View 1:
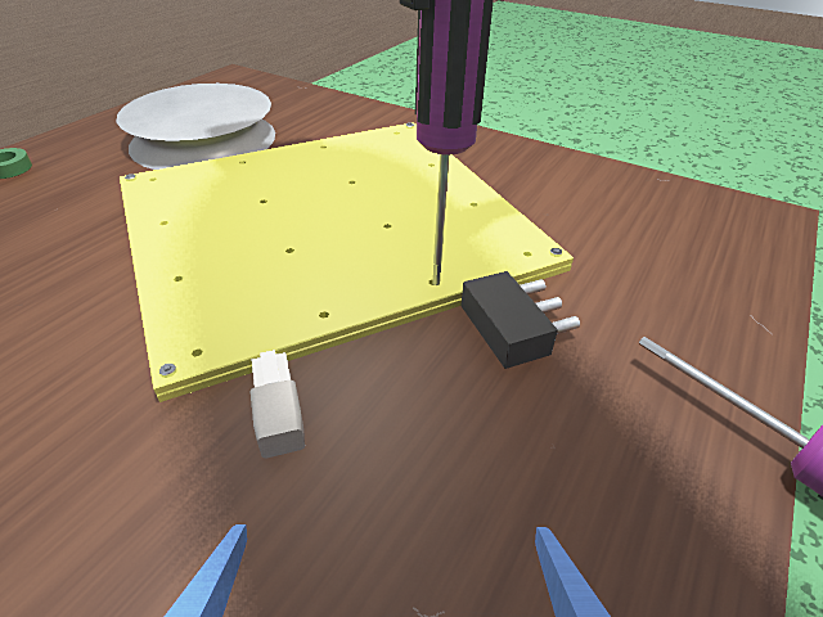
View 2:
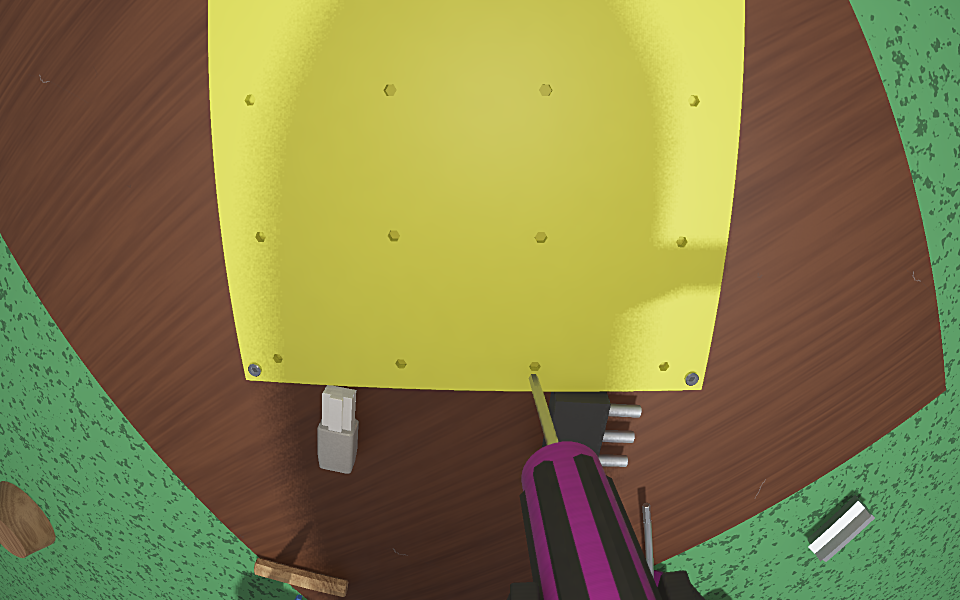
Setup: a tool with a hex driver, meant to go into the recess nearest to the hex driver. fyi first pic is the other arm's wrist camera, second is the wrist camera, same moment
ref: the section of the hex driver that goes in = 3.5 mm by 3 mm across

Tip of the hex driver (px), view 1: [436, 283]
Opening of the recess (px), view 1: [433, 282]
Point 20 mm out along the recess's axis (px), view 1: [435, 241]
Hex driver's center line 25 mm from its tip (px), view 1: [439, 228]
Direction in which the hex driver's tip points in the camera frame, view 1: [-0.03, 0.81, 0.58]
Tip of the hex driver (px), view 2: [533, 377]
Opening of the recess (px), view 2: [534, 366]
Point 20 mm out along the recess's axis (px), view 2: [538, 396]
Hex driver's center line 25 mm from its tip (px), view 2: [543, 411]
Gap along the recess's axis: 1.9 mm
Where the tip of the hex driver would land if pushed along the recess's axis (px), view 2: [533, 375]
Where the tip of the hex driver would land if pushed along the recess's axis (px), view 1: [435, 287]
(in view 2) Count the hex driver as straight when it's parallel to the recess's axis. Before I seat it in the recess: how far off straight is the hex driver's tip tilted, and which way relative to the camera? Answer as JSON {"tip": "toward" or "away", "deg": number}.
{"tip": "away", "deg": 4}
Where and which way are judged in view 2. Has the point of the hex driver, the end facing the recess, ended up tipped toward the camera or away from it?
Away from it
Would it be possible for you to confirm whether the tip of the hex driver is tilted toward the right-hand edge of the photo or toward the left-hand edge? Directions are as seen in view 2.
It is tilted toward the left-hand edge.
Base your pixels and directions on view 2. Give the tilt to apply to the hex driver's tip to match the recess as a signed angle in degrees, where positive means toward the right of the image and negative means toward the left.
+4°
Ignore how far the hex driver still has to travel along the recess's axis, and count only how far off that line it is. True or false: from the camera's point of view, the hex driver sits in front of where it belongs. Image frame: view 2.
False
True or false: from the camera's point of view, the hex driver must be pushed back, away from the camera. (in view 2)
False
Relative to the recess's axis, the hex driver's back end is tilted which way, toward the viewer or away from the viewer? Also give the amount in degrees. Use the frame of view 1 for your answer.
6° away
